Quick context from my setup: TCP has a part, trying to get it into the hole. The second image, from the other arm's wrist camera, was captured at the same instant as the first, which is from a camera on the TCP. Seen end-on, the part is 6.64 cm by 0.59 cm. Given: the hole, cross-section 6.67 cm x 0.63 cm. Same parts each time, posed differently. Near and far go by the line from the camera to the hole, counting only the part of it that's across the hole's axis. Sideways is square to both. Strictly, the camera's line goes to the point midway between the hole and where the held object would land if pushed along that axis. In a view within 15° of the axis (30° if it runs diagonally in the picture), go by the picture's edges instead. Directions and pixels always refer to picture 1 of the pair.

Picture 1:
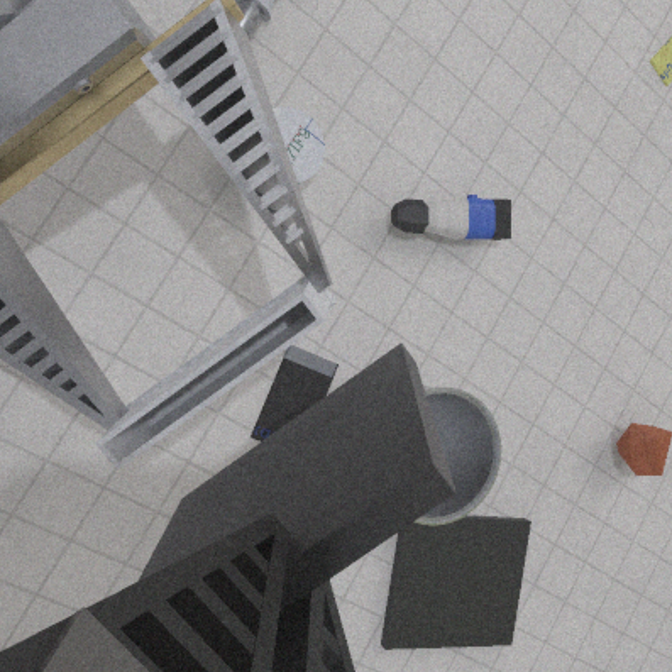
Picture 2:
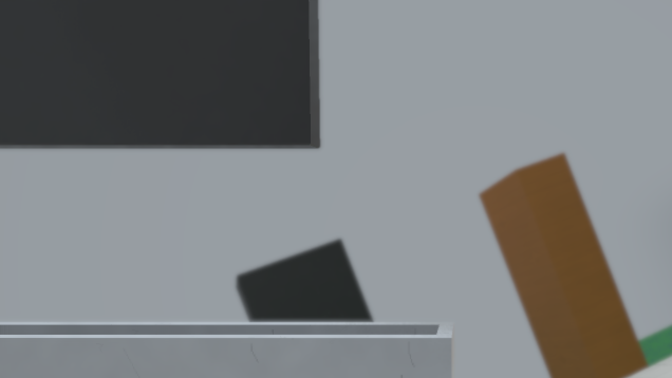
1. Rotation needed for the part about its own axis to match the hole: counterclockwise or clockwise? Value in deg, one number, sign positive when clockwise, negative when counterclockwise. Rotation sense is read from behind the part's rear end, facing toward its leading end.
0

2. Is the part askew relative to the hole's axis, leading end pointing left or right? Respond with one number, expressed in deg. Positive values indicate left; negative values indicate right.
1

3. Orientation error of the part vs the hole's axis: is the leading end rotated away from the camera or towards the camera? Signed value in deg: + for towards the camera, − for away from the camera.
0

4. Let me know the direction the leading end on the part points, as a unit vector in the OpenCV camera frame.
[-0.08, -0.25, 0.97]

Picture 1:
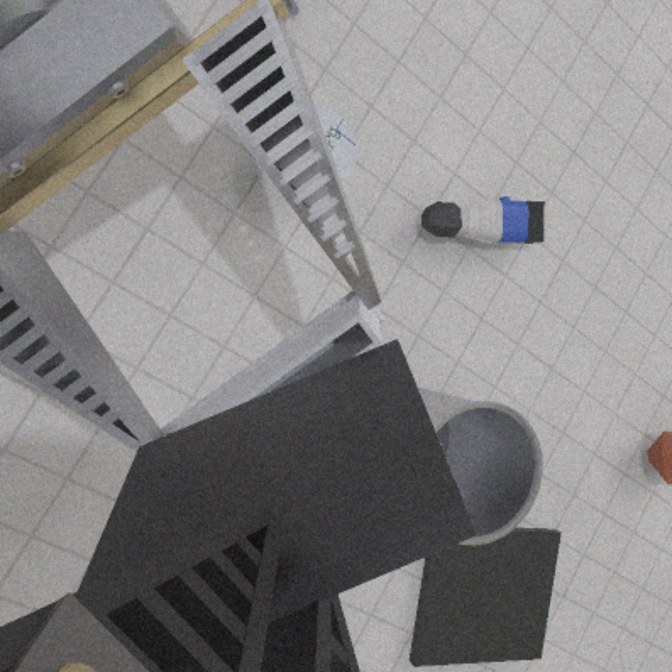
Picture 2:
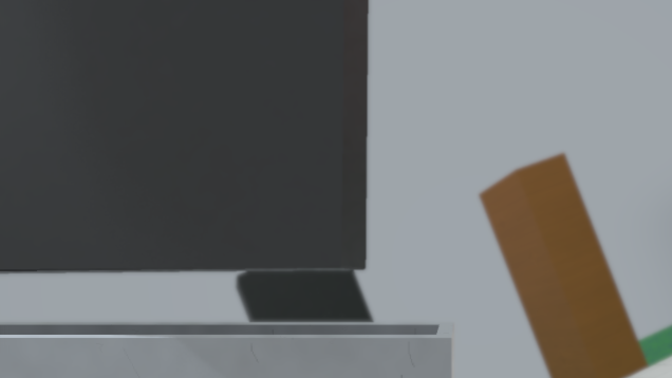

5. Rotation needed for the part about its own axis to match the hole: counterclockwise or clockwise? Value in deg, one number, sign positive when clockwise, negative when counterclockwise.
-14

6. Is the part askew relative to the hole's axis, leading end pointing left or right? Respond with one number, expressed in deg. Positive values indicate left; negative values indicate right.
7

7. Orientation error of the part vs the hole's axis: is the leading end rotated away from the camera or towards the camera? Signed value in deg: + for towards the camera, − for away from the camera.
4

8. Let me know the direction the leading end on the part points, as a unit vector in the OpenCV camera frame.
[-0.16, -0.35, 0.92]
